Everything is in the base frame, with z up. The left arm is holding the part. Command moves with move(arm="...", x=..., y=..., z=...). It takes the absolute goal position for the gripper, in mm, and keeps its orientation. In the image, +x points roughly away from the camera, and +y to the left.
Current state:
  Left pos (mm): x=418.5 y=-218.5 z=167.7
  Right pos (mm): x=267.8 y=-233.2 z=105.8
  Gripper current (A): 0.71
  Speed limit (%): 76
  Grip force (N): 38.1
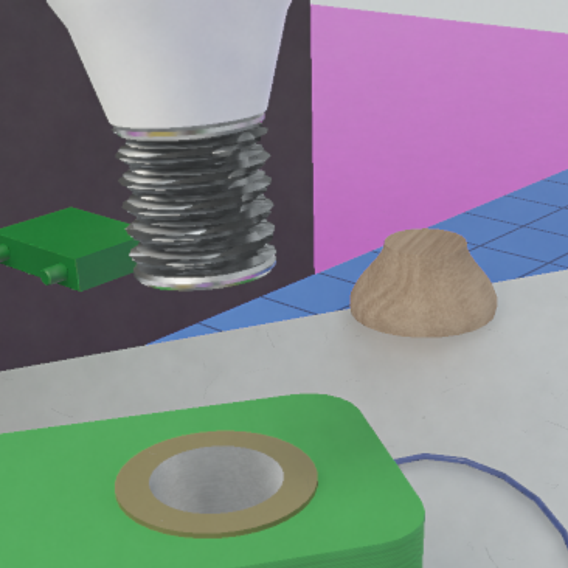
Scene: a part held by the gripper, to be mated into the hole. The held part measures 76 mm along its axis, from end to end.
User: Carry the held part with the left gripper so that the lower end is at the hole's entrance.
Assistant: move(arm="left", x=423.5, y=-217.4, z=122.8)
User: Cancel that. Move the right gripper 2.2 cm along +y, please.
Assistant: move(arm="right", x=267.8, y=-211.2, z=105.8)
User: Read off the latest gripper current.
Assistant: 0.71 A
